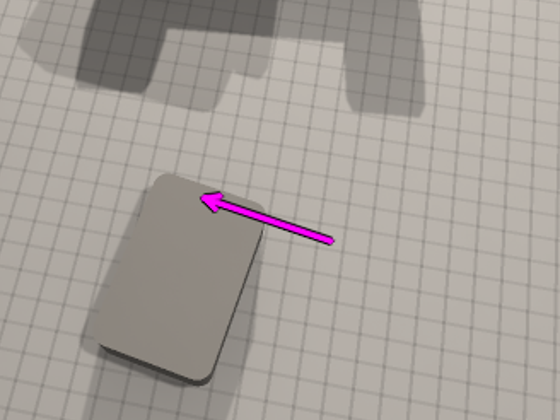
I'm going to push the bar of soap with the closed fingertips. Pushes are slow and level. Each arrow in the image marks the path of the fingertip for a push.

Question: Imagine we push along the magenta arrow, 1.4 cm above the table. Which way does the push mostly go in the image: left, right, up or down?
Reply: left

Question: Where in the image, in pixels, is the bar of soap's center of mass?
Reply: (182, 278)

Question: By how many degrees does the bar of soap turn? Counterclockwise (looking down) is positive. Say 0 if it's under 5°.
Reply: 30
